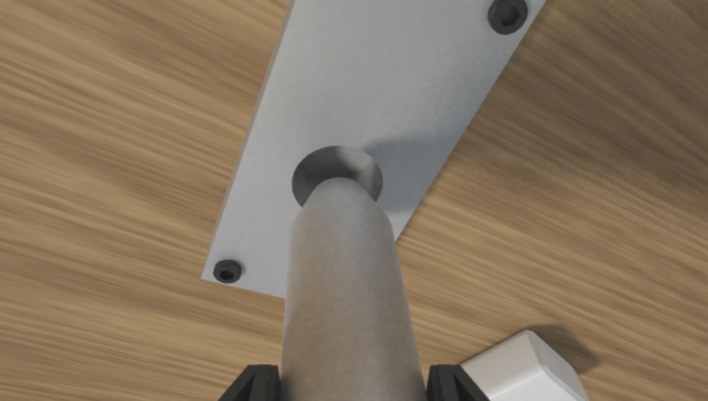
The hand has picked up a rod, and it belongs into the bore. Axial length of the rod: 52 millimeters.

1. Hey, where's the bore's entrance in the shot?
(337, 185)
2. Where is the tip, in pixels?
(338, 200)
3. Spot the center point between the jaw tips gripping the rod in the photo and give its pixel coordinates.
(353, 392)
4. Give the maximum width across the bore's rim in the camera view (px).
91
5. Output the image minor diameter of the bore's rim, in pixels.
74
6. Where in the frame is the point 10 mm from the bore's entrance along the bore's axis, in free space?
(339, 213)
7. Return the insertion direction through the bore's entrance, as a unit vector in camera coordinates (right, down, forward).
[-0.07, -0.60, 0.80]
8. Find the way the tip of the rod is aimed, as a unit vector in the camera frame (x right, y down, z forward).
[-0.07, -0.60, 0.80]
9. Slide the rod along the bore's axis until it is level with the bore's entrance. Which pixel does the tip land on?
(337, 185)
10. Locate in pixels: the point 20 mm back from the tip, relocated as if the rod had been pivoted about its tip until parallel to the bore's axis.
(343, 267)
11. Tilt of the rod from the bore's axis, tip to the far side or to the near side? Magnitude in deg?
0°
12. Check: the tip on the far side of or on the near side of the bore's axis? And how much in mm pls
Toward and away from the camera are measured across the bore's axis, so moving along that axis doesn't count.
0.0 mm
